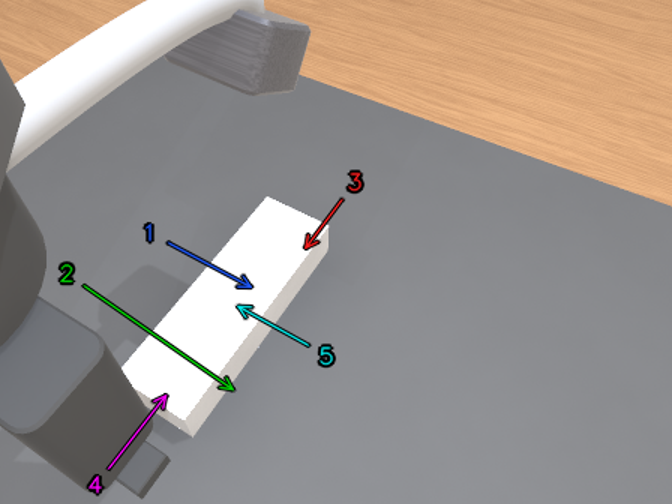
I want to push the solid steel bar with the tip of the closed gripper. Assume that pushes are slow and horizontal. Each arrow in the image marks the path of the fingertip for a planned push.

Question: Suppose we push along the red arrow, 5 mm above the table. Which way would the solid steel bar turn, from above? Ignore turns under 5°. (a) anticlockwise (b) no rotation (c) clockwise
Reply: b
